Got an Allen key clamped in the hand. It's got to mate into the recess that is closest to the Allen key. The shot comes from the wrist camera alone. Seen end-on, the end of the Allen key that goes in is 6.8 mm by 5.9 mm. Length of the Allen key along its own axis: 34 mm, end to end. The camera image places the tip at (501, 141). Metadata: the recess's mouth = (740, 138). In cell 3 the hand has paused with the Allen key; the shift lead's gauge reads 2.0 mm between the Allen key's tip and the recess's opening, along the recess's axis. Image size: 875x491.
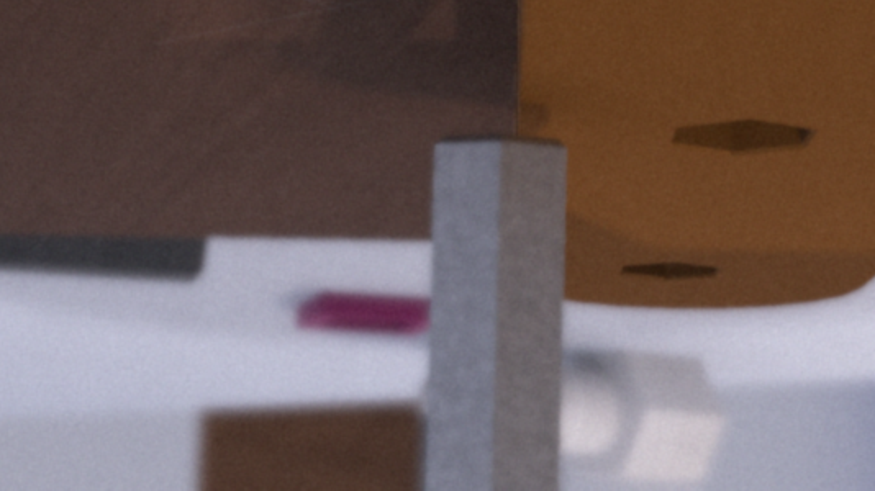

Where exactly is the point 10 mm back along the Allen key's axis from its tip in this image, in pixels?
(495, 362)
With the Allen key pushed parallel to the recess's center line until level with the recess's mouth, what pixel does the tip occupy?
(501, 97)
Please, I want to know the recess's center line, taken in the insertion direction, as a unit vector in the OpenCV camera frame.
[0.03, -0.96, 0.28]
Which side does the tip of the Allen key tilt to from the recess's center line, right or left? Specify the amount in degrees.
1° right
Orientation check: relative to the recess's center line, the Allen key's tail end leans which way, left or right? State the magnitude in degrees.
1° left
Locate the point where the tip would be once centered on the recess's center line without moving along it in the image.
(741, 178)
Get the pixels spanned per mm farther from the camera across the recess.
4.8
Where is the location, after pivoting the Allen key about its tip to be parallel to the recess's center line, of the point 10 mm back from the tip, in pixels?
(497, 360)
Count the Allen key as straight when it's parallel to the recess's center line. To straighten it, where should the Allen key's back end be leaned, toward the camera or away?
It should be leaned toward the camera.
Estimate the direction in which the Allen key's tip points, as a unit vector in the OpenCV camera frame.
[0.04, -0.99, 0.16]
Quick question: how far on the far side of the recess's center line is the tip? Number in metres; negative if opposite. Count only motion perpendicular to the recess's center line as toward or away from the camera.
-0.0081
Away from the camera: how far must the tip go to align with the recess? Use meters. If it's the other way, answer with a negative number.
+0.0081
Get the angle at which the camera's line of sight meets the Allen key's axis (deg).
83
